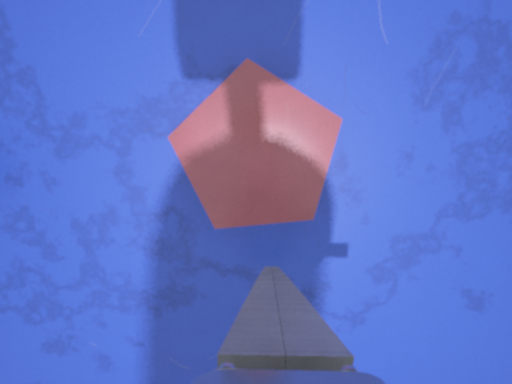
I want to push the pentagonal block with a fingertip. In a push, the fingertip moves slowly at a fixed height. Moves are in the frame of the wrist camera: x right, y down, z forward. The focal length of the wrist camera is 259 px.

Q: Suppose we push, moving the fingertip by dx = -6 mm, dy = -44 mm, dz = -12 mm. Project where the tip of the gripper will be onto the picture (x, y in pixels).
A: [260, 196]

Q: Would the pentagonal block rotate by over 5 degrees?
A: No
